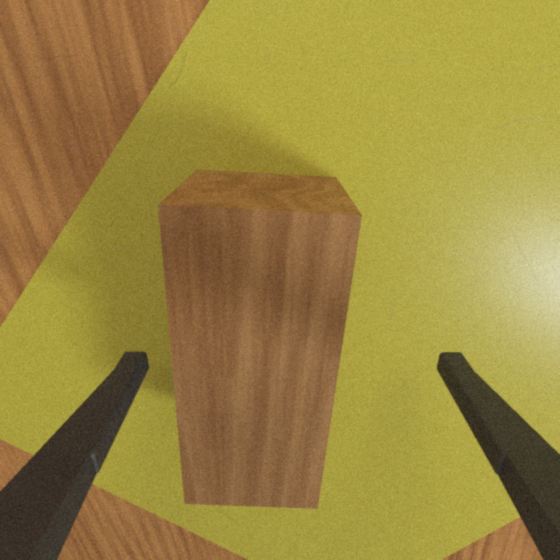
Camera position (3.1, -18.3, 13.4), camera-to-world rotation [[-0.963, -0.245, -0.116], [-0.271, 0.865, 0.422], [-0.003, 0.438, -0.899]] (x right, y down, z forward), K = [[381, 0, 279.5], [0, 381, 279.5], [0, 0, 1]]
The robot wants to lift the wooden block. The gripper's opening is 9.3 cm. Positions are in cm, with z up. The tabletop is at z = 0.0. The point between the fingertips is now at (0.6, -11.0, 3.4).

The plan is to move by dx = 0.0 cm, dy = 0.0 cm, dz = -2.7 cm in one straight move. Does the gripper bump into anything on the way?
No.
